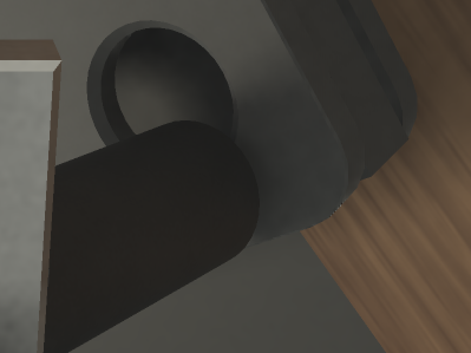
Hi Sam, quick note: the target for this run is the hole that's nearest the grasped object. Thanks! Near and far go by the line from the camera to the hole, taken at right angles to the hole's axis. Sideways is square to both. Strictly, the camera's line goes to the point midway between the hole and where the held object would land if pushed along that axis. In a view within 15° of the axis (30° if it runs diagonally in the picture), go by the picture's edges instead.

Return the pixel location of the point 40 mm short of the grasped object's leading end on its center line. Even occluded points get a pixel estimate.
(58, 257)
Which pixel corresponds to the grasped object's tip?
(196, 192)
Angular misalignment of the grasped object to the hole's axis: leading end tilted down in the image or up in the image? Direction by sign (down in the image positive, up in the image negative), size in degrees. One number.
9
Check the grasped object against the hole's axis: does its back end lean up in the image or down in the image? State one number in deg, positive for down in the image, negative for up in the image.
-9
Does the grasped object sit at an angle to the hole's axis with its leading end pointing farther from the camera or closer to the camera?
farther
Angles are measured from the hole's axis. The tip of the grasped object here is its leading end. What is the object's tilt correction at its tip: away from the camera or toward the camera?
The tip needs 4° toward the camera.
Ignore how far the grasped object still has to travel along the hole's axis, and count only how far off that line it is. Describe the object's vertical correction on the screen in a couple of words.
Move it up
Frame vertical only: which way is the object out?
Toward the bottom
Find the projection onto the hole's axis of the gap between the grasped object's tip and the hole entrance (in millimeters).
3.2 mm
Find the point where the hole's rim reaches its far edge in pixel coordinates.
(113, 144)
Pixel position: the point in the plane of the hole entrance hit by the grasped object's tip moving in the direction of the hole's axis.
(204, 185)
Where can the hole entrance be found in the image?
(157, 106)
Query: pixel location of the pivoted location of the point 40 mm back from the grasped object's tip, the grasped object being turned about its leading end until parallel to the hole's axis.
(70, 295)
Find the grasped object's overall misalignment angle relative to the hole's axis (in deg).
10°
